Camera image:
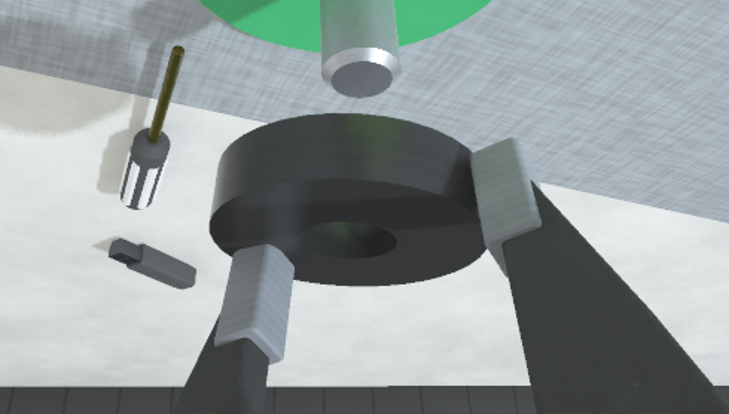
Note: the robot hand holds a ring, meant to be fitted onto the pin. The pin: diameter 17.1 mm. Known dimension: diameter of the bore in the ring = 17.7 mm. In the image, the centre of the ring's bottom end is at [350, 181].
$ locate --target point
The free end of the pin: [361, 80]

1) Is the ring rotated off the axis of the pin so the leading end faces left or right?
Right

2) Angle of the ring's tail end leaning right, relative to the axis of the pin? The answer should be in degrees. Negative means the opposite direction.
-5

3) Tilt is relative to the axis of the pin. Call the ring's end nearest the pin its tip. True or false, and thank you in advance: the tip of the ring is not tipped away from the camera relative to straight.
True

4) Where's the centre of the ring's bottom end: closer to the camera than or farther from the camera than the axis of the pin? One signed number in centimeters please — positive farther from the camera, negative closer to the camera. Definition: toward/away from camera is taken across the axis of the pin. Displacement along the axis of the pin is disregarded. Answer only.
-0.04
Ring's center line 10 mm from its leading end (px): [348, 230]
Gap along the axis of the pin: 2.43 cm
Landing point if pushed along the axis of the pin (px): [345, 79]
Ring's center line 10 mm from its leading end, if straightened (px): [353, 229]
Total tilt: 5°
